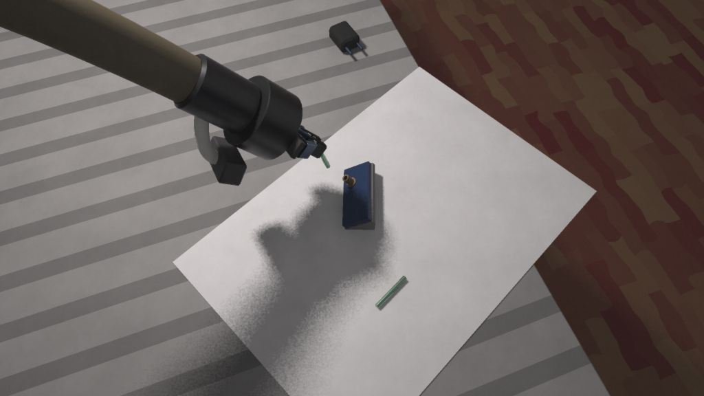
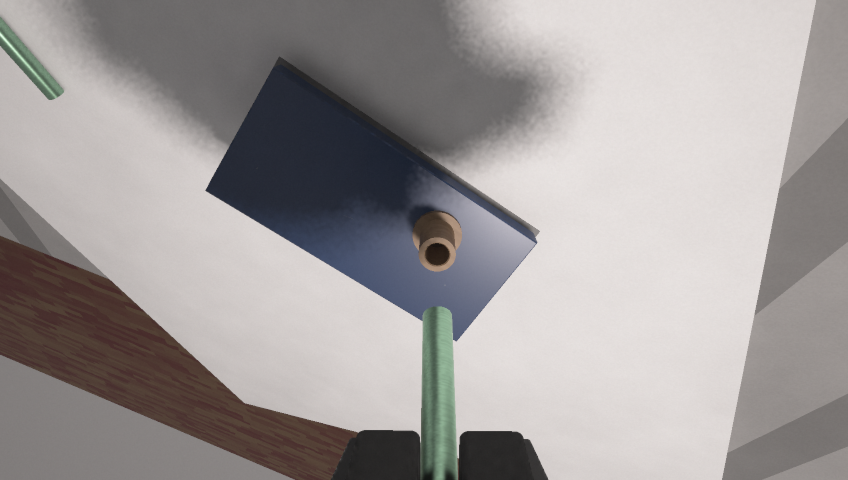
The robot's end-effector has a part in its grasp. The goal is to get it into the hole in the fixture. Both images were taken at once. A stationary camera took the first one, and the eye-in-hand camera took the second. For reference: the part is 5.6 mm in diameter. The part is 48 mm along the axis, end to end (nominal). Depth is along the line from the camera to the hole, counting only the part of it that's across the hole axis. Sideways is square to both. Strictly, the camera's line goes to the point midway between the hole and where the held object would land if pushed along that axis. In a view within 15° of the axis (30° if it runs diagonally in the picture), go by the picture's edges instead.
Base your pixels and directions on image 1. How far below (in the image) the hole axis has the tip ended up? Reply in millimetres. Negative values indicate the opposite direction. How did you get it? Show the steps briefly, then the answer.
Tip at (328, 166), hole at (345, 177)
Gap along the axis ≈ 33.1 mm
Pushed straight in, it lands at (344, 178)
Its miss has a component of 1.4 px down in the image
Scale that way ≈ 0.81 px/mm
Offset = 1.4 / 0.81 = 1.7 mm
Answer: 1.7
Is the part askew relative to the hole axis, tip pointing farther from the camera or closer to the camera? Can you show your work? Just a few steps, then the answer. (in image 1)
Tip at (328, 166)
10 mm back along its center line: (325, 160)
If it were straight, that would be at (323, 162)
The difference has a component of 0.2 px closer to the camera
At about 0.56 px/mm, that's 0.2 / 0.56 = 0.4 mm
Its back end leans asin(0.4 / 10) = 2° that way, so its tip points farther from the camera
Answer: farther
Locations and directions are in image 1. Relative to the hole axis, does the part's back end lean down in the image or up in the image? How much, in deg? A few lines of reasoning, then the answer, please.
Tip at (328, 166)
10 mm back along its center line: (325, 160)
If it were straight, that would be at (323, 162)
The difference has a component of 2.7 px up in the image
At about 0.86 px/mm, that's 2.7 / 0.86 = 3.1 mm
Its back end leans asin(3.1 / 10) = 18° that way, so its tip points down in the image
Answer: up, 18 deg
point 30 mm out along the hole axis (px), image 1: (330, 166)
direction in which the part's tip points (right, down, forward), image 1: [0.32, 0.62, 0.72]
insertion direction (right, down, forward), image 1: [0.57, 0.41, 0.71]
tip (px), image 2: (437, 316)
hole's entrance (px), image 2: (437, 254)
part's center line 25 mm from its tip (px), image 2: (438, 436)
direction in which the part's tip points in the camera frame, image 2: [0.01, -0.65, 0.76]
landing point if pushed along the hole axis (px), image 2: (437, 248)
